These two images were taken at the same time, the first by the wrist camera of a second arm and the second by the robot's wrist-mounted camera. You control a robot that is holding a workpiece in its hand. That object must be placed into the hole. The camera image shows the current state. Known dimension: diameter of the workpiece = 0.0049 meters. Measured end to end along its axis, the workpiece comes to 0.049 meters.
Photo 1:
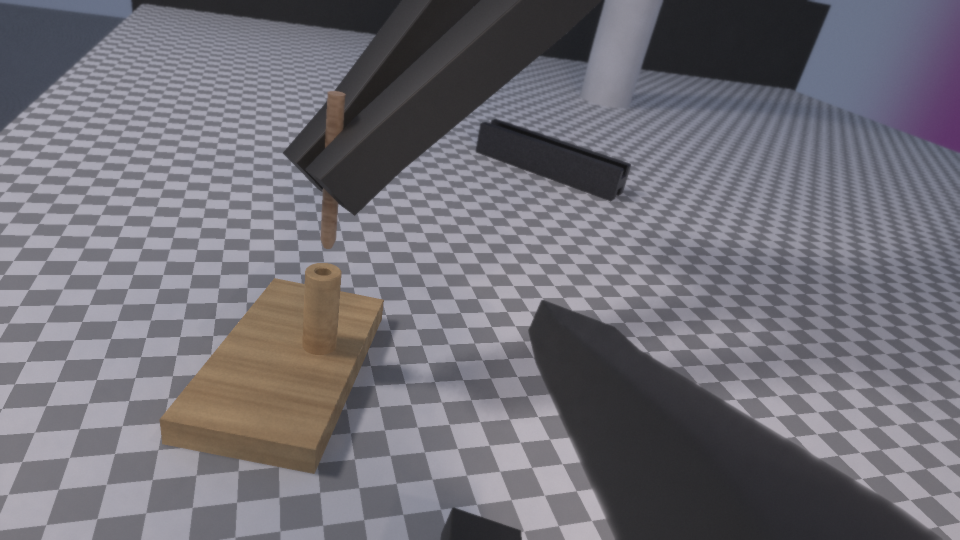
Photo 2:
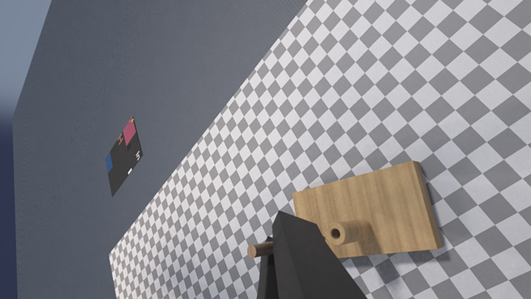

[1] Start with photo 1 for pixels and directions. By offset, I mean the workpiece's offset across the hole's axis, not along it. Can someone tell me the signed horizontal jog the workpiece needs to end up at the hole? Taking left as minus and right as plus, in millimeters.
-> -1 mm
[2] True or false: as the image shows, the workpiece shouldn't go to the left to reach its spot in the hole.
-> False
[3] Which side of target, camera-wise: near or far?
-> Near.
